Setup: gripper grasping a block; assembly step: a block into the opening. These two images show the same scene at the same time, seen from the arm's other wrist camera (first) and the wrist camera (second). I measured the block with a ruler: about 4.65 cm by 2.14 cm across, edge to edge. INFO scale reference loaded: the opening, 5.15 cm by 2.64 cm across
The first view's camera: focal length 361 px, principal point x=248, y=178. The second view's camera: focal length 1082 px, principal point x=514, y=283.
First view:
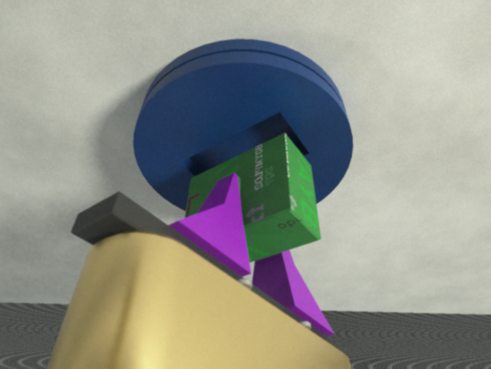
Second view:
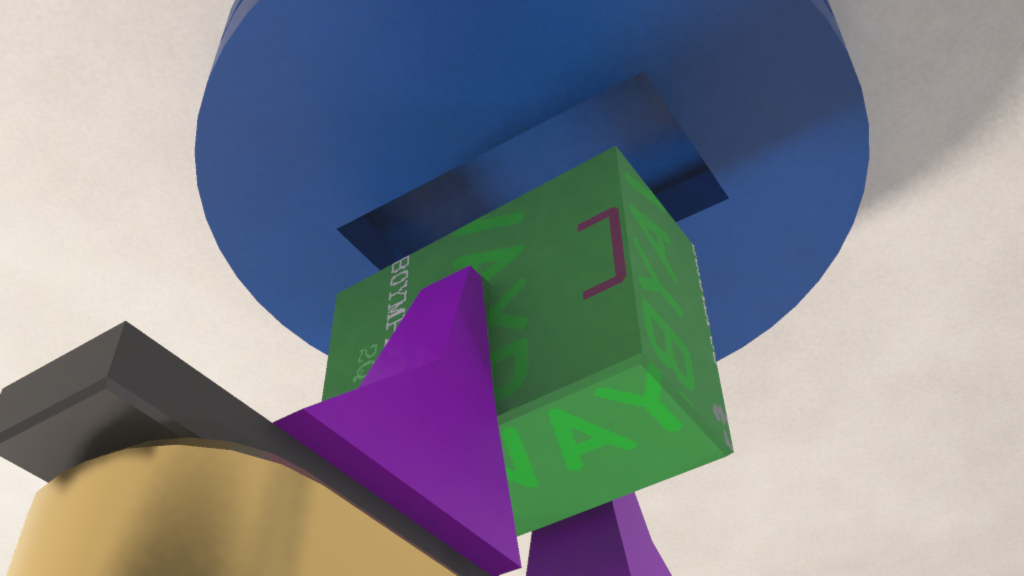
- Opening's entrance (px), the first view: x=243, y=158
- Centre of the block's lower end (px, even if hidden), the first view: x=249, y=170
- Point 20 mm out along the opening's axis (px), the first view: x=242, y=192
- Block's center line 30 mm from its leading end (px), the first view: x=248, y=231
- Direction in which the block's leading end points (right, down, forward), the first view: [0.01, -0.75, 0.66]
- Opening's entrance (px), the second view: x=530, y=213
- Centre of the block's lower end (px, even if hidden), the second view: x=512, y=266
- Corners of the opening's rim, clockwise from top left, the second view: x=336, y=229, x=643, y=71, x=729, y=198, x=440, y=327
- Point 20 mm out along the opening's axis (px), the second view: x=532, y=315
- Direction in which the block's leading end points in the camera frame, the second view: [-0.01, -0.71, 0.71]
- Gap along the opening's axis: 9.4 mm
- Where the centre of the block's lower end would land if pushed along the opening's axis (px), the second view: x=512, y=221
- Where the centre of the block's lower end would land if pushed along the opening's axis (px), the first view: x=249, y=155

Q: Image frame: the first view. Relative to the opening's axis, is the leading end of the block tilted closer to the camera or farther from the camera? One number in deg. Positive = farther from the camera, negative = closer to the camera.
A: -1

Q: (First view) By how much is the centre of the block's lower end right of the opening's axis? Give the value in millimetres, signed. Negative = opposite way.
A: 2.6

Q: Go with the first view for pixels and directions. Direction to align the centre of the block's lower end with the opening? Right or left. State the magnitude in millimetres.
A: Left, 2.6 mm

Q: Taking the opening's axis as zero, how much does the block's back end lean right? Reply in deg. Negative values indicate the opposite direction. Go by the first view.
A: -1

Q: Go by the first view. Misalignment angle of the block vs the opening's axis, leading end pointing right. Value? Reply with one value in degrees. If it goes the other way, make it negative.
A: 1

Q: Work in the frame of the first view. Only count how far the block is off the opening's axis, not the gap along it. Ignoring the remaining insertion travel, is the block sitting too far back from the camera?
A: No.

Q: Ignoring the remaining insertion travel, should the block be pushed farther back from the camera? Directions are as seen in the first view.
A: Yes.

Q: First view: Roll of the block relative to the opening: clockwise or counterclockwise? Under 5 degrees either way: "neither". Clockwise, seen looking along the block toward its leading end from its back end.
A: neither

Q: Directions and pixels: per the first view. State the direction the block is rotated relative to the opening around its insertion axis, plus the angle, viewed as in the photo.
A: counterclockwise, 2°
